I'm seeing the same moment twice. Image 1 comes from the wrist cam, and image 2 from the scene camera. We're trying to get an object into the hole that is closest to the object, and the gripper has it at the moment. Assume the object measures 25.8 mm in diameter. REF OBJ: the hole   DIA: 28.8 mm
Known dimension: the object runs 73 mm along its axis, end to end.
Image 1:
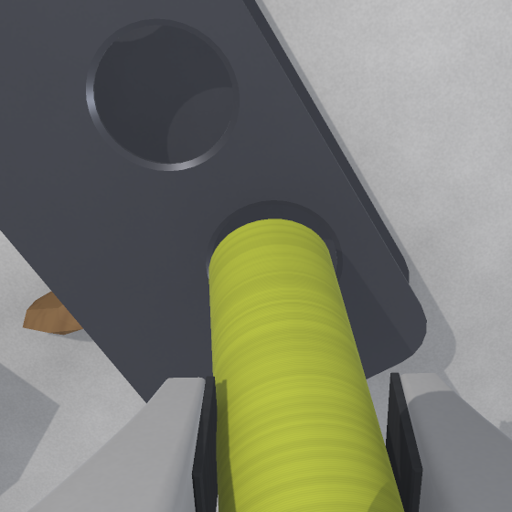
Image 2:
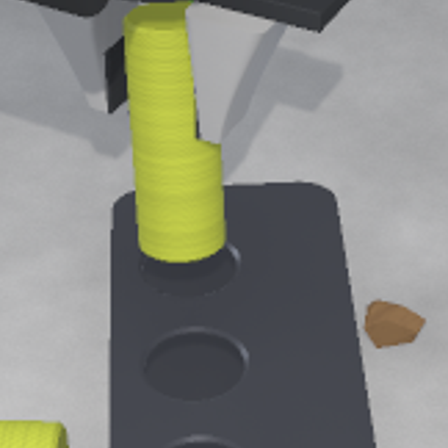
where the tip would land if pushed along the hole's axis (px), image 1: (270, 243)
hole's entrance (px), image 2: (189, 264)
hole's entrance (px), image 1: (274, 264)
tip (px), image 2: (182, 243)
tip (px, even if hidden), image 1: (270, 267)
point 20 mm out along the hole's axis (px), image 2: (187, 212)
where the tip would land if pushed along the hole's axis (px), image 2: (184, 274)
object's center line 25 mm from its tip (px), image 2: (178, 168)

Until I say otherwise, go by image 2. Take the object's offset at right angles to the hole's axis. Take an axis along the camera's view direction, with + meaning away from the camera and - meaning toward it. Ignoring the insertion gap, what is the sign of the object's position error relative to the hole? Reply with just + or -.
-

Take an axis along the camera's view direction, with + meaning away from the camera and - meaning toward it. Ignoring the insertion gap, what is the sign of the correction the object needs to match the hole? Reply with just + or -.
+
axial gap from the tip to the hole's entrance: 12.0 mm

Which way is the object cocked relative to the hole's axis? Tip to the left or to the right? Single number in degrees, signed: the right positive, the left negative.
0.6

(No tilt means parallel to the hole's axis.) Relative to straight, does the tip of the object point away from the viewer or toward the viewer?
toward

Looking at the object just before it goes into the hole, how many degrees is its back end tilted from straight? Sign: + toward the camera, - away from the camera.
-10.8°

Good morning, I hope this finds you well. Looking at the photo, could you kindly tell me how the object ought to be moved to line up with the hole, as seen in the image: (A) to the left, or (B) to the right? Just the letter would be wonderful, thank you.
B

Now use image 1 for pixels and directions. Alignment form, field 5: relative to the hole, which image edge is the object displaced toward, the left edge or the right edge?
Left edge

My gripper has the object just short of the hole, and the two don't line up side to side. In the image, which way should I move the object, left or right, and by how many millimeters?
Right, 0.9 mm
